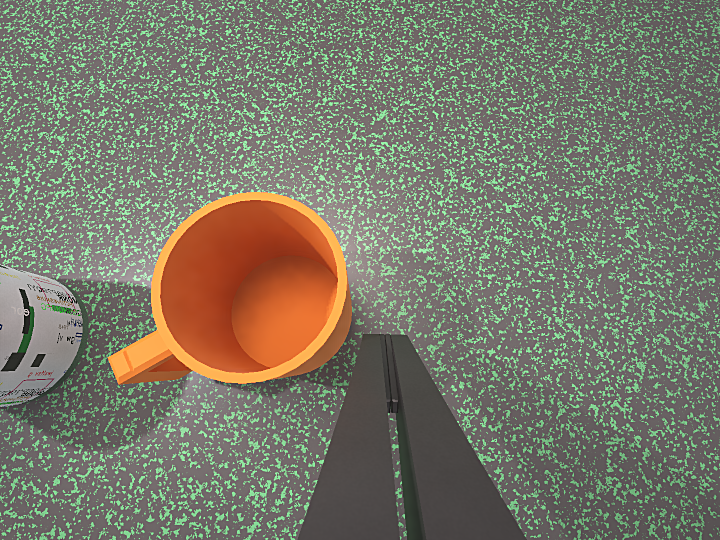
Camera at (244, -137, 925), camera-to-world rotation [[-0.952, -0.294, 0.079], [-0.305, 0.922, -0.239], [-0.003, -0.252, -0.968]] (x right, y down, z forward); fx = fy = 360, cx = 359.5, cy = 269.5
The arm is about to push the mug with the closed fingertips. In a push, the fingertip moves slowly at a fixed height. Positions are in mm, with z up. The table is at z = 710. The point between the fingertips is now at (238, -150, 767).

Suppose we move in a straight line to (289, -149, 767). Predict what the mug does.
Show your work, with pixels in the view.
The push goes from (384, 338) to (271, 305).
In the view, it goes mostly left.
The center of mass is at (266, 307). Projected to the push's height, it's at (253, 300).
The push's line passes through the center of mass.
Pushing left, through the center of mass, slides it with almost no turn.
Answer: It slides along with almost no turn.

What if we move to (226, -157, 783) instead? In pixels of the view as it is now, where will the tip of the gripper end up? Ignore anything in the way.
(420, 328)

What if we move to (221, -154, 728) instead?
(412, 346)

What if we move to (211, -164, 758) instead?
(448, 328)
